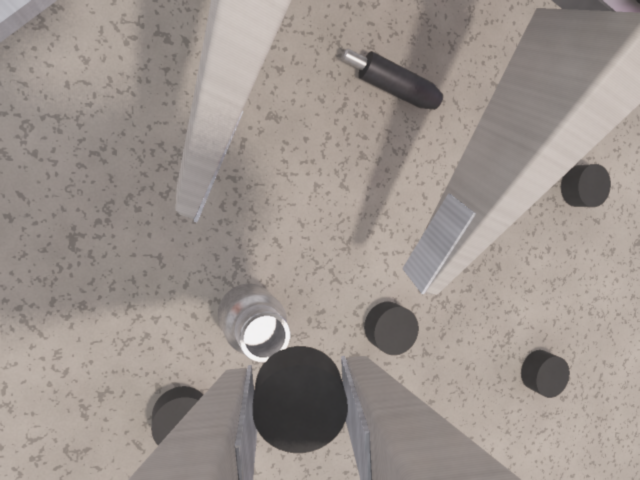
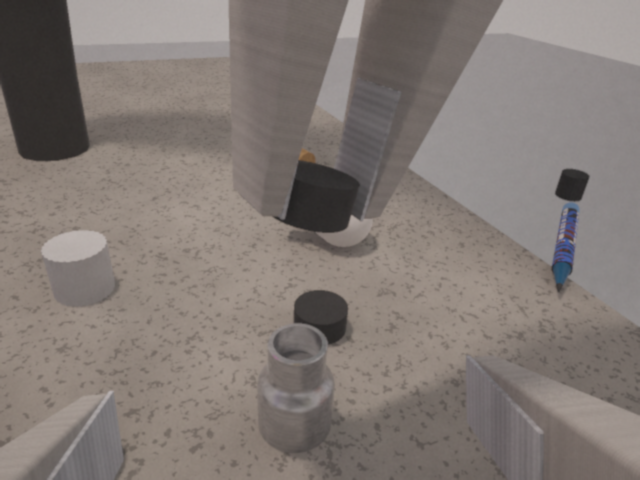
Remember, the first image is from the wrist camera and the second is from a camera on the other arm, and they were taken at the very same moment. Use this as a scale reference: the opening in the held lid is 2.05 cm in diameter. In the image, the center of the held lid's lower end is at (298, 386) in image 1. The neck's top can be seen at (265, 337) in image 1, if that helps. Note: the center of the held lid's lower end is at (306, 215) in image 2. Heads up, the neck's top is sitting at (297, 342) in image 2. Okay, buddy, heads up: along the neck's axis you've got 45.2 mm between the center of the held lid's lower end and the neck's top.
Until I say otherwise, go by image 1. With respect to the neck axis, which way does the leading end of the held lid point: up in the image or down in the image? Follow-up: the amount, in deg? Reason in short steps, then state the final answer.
Leading end at (298, 386)
10 mm back along its center line: (300, 406)
If it were straight, that would be at (310, 402)
The difference has a component of 2.7 px down in the image
At about 3.93 px/mm, that's 2.7 / 3.93 = 0.7 mm
Its back end leans asin(0.7 / 10) = 4° that way, so its leading end points up in the image
=> Up, 4°
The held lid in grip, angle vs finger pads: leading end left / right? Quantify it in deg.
0°
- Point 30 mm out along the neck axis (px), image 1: (286, 367)
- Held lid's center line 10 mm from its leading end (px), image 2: (314, 179)
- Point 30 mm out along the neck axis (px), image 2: (300, 262)
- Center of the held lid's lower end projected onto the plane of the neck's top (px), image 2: (300, 342)
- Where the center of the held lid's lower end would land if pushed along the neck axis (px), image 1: (263, 336)
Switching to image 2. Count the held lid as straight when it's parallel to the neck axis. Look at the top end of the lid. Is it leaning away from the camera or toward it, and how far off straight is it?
Away from the camera, 10 degrees
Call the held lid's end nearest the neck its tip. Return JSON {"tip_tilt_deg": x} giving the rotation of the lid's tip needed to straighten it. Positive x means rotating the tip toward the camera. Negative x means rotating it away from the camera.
{"tip_tilt_deg": -10}
